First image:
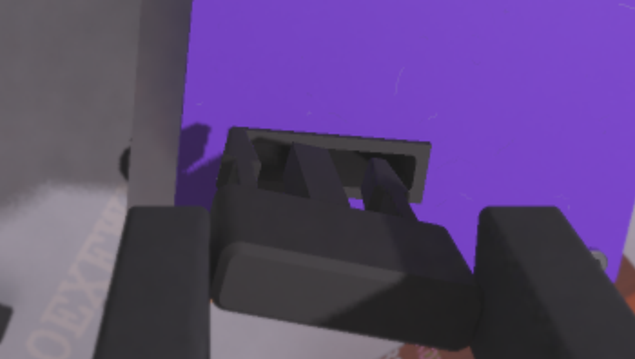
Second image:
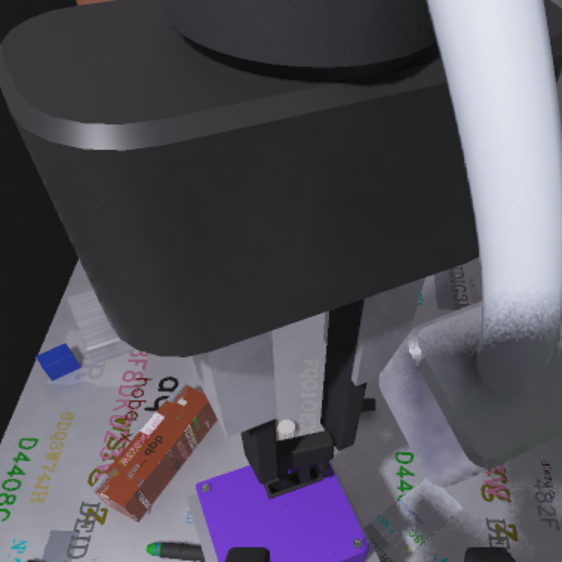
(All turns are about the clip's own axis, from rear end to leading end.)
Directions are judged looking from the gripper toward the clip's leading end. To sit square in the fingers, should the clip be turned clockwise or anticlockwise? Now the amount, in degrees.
anticlockwise, 14.1°
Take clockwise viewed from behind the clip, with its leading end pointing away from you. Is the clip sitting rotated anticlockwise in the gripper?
no
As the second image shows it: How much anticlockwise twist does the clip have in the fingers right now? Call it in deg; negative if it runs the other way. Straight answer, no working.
-14.1
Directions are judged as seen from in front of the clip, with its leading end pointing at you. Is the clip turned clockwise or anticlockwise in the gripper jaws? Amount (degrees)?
anticlockwise, 14.1°
